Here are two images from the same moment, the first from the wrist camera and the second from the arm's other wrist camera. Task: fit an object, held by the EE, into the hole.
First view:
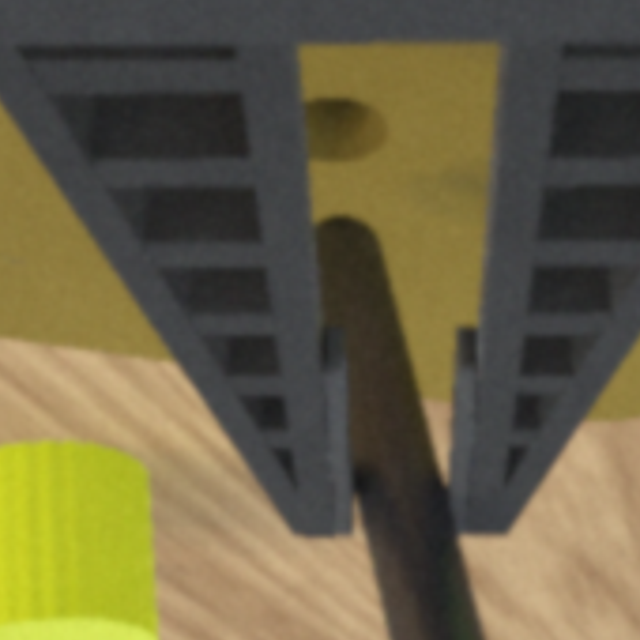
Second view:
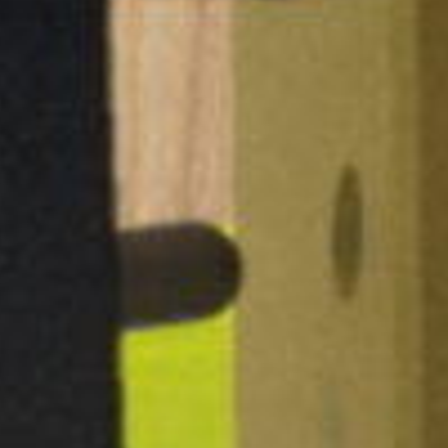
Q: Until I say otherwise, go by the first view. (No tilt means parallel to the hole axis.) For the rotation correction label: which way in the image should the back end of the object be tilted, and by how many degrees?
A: Left, 12°

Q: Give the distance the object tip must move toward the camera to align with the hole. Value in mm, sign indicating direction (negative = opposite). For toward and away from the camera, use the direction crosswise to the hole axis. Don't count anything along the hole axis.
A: 5.5

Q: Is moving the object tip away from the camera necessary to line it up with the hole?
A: No

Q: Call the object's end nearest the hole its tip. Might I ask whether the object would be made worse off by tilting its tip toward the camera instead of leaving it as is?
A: No

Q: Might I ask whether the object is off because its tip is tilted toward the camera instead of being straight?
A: No
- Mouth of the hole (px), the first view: (333, 130)
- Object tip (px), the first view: (333, 225)
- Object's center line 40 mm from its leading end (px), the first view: (426, 595)
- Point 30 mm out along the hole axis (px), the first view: (329, 423)
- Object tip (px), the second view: (240, 265)
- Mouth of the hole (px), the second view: (346, 234)
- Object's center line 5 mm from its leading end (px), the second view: (176, 273)
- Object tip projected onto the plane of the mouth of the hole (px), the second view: (331, 266)
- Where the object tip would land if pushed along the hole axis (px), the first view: (334, 164)
